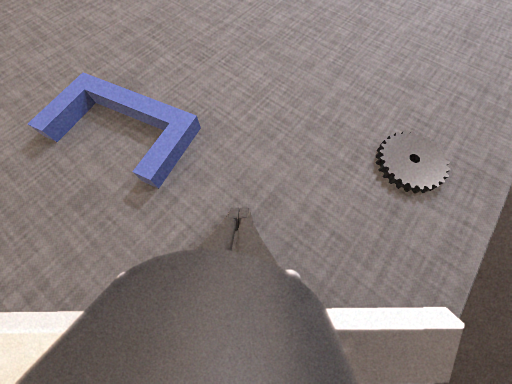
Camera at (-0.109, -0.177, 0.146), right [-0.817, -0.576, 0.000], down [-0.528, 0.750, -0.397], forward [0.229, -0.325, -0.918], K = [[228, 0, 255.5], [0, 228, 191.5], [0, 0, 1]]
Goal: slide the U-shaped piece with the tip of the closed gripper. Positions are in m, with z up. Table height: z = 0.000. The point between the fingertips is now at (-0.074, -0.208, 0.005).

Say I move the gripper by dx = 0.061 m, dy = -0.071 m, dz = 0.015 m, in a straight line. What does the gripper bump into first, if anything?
Nothing
